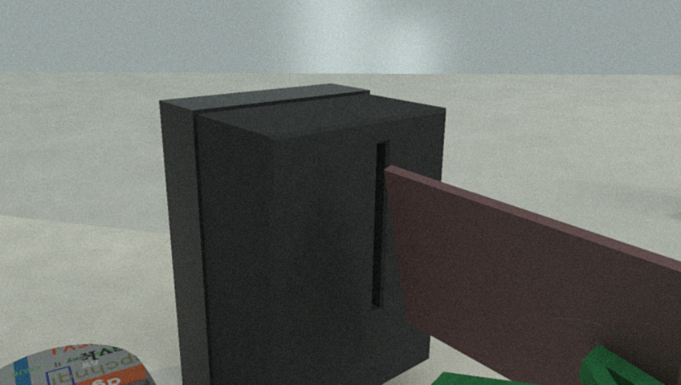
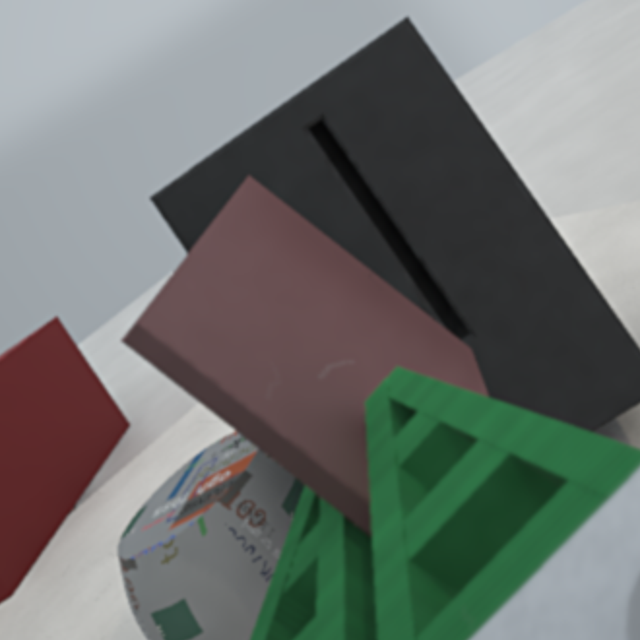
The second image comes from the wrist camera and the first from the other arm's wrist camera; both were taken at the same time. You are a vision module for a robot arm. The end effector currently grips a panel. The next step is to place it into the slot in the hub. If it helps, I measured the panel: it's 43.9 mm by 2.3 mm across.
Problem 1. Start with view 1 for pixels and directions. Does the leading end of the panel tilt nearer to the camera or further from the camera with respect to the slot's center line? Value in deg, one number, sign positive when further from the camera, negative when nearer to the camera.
-4
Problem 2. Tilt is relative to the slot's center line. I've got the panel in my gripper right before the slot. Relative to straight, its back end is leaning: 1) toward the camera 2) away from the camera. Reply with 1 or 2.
2
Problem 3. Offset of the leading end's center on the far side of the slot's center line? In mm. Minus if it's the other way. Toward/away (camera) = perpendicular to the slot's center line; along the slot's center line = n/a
-5.1
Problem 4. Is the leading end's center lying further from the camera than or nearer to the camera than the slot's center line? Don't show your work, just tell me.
nearer
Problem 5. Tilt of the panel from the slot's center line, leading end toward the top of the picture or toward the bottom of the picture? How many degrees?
up, 1 degree
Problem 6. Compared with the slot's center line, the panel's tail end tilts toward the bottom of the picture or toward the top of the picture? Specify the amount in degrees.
down, 1 degree
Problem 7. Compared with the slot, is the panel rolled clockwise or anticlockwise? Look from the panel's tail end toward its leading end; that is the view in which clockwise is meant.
anticlockwise
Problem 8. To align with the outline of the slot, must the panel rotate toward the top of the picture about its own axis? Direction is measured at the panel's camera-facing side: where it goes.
yes
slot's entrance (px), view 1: x=380, y=230
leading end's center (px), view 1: x=399, y=249
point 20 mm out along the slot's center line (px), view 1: x=442, y=256
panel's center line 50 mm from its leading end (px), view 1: x=618, y=350
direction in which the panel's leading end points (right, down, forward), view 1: [-0.69, -0.28, 0.67]
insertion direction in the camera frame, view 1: [-0.65, -0.24, 0.72]
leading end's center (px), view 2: x=355, y=267
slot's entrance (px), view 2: x=388, y=231
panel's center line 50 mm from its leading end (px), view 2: x=355, y=438
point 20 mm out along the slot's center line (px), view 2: x=385, y=265
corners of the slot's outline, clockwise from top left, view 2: x=307, y=128, x=321, y=119, x=471, y=335, x=456, y=344
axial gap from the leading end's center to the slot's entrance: 12.0 mm
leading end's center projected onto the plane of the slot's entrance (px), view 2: x=360, y=246
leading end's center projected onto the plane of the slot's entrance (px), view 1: x=363, y=234
